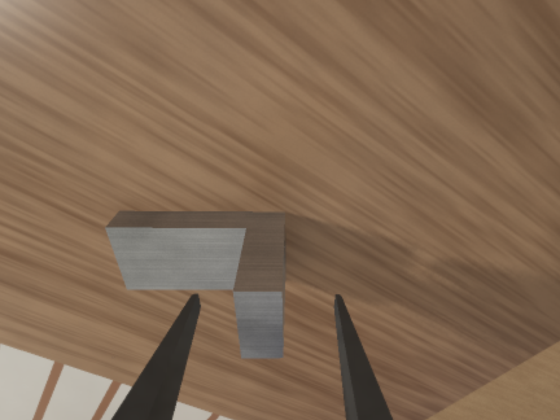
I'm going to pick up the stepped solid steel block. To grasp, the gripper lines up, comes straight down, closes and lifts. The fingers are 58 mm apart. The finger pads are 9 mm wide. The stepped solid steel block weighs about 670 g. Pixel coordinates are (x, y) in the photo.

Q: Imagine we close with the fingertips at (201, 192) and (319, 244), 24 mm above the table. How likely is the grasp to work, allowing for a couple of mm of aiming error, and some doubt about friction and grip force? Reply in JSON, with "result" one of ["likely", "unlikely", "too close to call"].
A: {"result": "unlikely"}
